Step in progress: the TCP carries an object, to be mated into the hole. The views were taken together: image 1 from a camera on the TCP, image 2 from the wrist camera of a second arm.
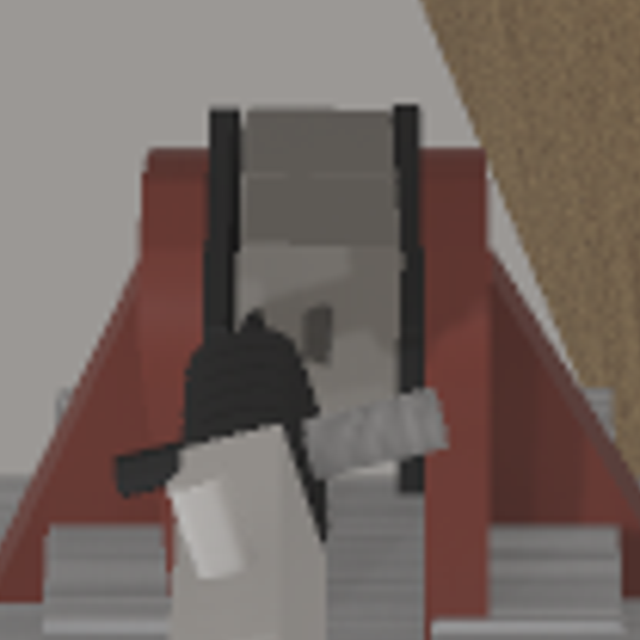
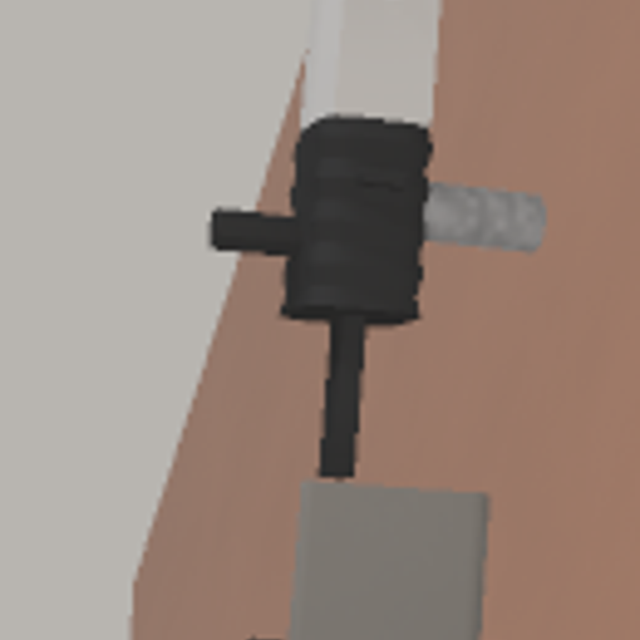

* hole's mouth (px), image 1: (317, 336)
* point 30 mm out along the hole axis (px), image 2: (434, 29)
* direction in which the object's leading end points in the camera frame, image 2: [-0.07, 0.96, -0.25]
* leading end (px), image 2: (335, 477)
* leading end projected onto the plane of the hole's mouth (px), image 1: (258, 331)
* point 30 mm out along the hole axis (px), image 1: (320, 570)
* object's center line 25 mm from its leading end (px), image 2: (366, 92)
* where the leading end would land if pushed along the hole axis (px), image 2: (334, 486)
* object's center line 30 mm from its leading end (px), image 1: (252, 569)
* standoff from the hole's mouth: 0.5 mm

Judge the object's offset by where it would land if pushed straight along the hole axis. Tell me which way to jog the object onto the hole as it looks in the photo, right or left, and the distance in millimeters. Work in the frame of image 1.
Right, 4.2 millimeters

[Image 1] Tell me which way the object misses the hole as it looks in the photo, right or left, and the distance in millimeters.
Left, 4.2 millimeters

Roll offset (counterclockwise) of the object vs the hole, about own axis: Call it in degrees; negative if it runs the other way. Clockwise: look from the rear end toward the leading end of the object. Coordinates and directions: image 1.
17.7

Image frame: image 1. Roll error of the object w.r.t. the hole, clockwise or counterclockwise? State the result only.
counterclockwise
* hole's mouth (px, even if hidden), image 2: (399, 491)
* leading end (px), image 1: (258, 334)

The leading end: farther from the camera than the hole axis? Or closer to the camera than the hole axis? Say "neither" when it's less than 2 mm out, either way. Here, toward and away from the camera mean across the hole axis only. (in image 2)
neither

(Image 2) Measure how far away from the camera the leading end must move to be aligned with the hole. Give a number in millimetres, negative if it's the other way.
-0.6
